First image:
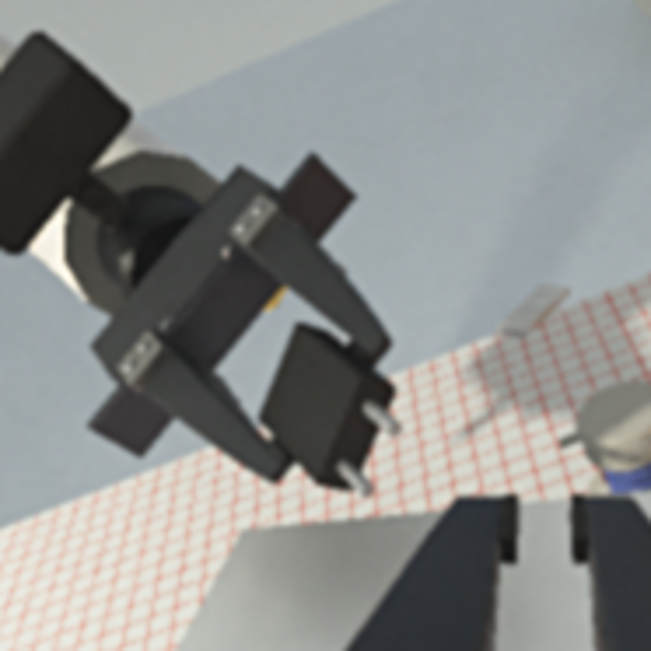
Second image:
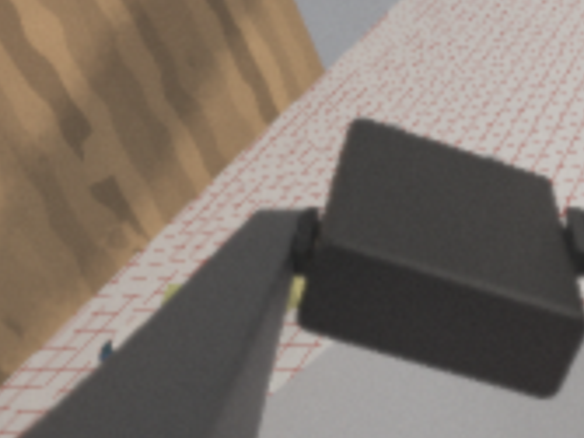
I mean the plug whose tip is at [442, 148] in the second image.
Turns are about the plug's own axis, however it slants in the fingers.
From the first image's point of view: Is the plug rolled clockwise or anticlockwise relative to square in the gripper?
anticlockwise
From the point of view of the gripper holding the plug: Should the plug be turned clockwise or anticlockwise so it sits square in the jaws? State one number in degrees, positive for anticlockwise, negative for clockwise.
19
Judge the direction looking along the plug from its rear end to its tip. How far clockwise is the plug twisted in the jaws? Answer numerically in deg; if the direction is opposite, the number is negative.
19
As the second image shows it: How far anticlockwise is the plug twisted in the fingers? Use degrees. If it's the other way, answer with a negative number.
-19
